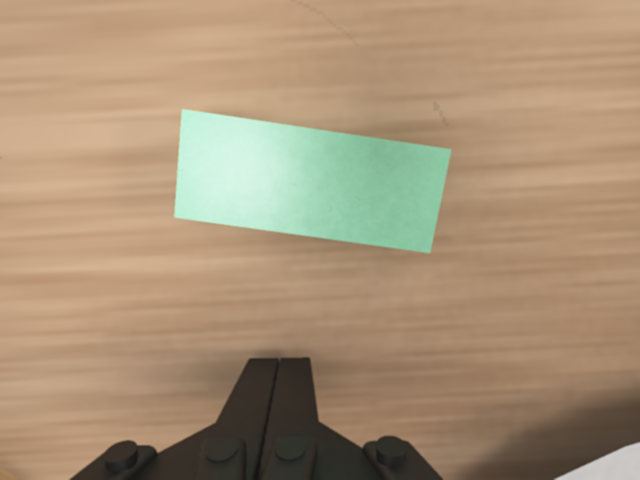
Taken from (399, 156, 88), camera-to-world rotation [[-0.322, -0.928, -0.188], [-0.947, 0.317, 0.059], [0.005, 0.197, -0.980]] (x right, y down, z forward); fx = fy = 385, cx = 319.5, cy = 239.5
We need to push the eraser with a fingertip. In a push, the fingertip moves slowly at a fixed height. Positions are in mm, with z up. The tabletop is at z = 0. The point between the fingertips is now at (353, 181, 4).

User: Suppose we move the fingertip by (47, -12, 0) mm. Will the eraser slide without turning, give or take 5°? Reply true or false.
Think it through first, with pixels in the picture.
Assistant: The push goes from (280, 383) to (259, 180).
In the picture, it goes mostly up.
The center of mass is at (311, 182).
The push's line passes left of the center of mass.
Pushing up, left of the center of mass, turns it clockwise.
Answer: false

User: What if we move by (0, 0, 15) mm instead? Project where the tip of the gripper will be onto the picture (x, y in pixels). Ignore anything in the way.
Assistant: (272, 426)

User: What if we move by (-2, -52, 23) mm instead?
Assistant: (555, 379)
